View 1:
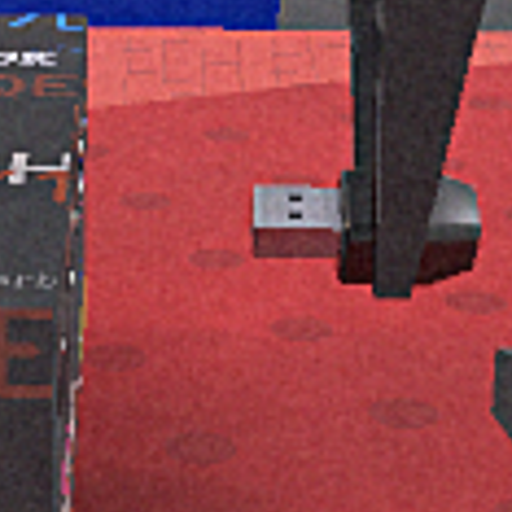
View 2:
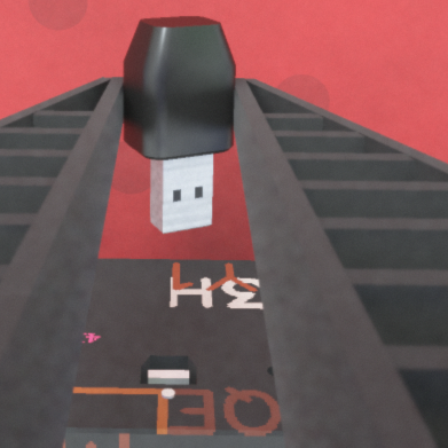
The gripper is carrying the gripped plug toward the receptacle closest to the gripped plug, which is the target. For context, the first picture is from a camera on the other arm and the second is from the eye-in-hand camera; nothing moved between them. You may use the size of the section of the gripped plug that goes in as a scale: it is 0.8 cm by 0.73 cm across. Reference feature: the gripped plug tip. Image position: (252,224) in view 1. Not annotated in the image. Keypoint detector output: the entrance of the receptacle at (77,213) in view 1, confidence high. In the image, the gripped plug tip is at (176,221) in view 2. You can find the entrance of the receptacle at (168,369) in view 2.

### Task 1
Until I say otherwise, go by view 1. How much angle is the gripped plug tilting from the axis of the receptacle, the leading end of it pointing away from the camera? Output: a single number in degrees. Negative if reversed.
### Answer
0
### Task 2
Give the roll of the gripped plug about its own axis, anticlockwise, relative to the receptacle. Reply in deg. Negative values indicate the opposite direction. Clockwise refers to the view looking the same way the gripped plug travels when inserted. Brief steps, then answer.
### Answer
Across its leading end, its midline runs from (251,204) to (253,245)
Matched to the receptacle, that would run from (250,215) to (254,235)
So it's rolled about 25° anticlockwise
Answer: 25
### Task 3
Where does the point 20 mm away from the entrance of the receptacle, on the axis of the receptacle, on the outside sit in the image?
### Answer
(219,215)
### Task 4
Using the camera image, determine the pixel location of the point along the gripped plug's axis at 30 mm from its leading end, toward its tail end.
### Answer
(469,228)
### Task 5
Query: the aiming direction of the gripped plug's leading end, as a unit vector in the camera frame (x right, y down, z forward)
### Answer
[-1.00, -0.02, 0.07]
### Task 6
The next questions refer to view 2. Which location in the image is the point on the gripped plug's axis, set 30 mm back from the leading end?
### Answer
(179,24)
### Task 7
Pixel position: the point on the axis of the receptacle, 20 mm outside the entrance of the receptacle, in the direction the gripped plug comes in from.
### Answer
(170,252)
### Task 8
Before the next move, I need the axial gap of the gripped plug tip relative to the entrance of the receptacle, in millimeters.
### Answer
24.6 mm
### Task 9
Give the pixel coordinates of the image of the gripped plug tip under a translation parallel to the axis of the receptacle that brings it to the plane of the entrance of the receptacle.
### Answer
(174,366)
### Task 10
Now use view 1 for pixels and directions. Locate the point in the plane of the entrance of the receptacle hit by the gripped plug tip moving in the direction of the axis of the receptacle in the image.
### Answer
(77,222)
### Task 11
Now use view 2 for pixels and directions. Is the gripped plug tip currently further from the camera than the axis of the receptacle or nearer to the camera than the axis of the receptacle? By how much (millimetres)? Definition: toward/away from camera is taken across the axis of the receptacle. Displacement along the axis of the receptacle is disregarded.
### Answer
further, 1.0 mm
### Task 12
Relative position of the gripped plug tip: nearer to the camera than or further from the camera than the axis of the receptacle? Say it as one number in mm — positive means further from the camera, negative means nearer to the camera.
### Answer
1.0
